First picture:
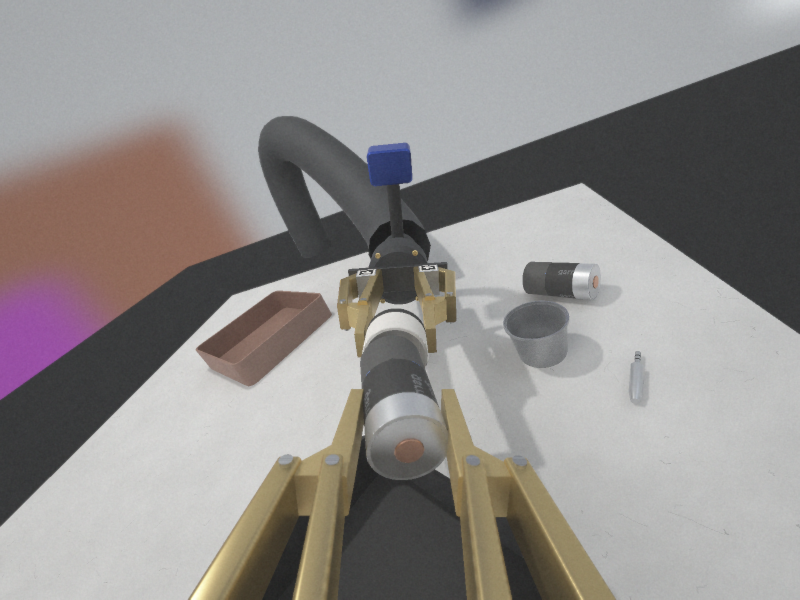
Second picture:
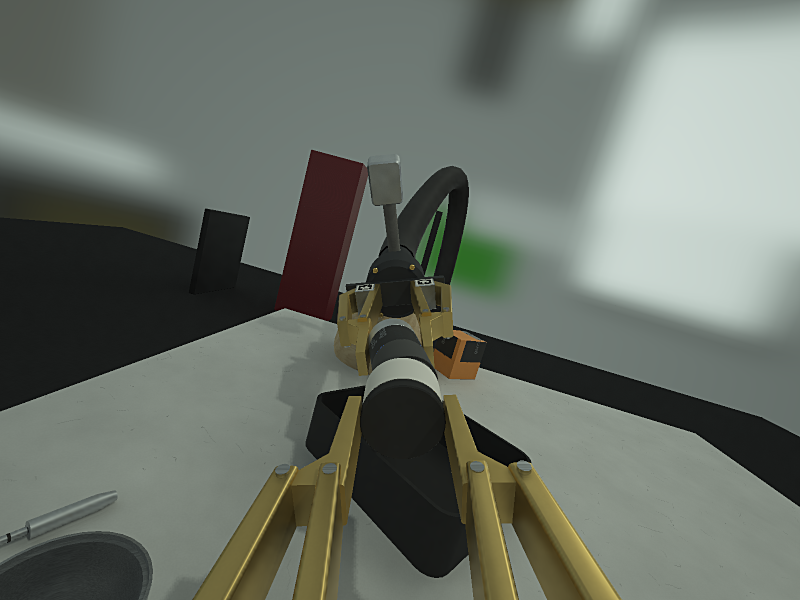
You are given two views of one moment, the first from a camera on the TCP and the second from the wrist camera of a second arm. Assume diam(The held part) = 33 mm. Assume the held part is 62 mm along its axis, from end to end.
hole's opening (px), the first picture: (395, 356)
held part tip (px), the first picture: (390, 361)
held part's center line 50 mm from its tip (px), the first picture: (404, 428)
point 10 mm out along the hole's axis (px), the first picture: (394, 366)
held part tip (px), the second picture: (407, 385)
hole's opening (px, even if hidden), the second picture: (402, 391)
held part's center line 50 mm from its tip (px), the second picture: (394, 347)
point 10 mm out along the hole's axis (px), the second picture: (402, 380)
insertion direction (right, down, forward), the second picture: [0.00, 0.27, -0.96]
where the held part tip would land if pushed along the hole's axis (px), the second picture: (407, 390)
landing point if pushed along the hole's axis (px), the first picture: (390, 356)

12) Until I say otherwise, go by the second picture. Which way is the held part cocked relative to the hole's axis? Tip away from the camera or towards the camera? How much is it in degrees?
towards, 1°

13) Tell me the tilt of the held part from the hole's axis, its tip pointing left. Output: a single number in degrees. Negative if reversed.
-9

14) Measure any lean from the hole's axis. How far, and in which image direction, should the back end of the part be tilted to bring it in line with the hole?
9° to the right
